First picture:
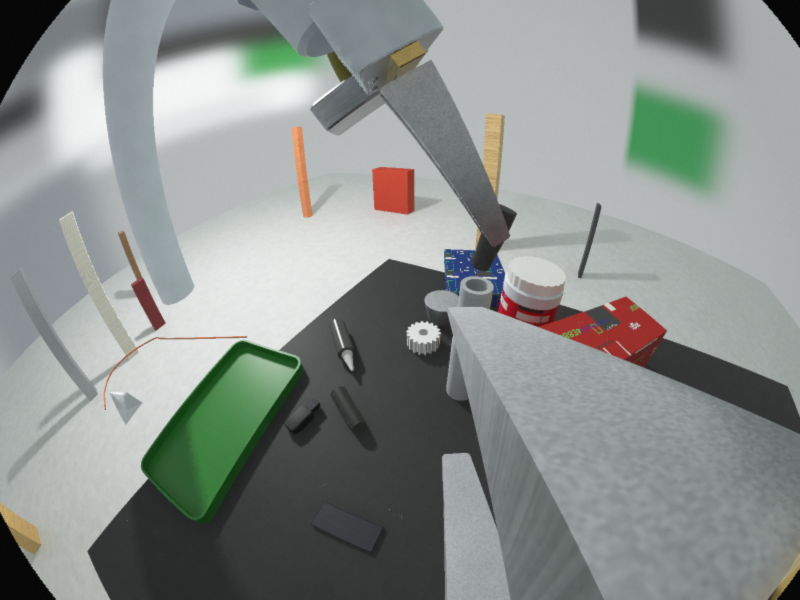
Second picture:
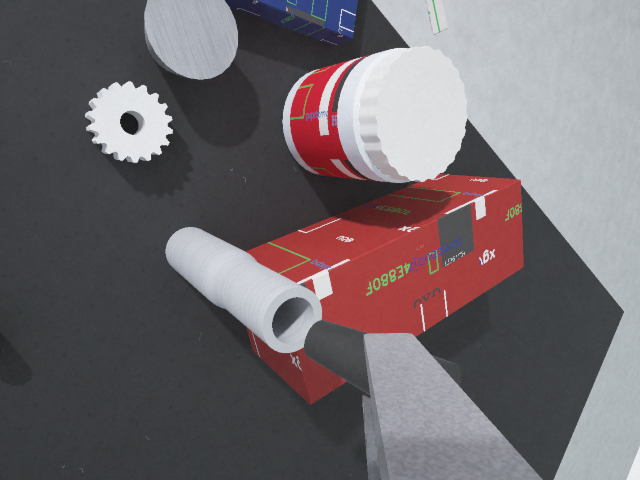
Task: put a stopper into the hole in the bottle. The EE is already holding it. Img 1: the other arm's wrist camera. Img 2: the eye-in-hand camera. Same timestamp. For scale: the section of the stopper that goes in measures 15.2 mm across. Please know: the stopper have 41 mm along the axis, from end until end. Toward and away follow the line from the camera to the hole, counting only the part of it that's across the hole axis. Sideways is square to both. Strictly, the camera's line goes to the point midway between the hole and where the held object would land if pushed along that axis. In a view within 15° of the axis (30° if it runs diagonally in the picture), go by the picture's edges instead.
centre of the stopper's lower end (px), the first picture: [479, 266]
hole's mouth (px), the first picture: [477, 284]
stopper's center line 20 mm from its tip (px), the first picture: [491, 239]
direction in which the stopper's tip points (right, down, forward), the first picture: [-0.26, 0.76, 0.59]
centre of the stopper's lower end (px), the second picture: [317, 339]
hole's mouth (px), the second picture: [293, 320]
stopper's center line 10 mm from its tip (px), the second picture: [343, 350]
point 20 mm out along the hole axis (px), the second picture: [328, 343]
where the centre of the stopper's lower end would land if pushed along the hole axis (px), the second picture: [293, 322]
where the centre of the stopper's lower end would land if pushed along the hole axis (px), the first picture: [477, 285]

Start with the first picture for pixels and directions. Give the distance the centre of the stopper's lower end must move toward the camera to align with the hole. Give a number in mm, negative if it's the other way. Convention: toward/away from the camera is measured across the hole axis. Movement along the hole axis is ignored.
-0.7

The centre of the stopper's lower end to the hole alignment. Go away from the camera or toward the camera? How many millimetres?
0.7 mm away

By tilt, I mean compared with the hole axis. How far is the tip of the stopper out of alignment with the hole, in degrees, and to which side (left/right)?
15 degrees, left

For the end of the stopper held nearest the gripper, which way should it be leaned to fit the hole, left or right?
left
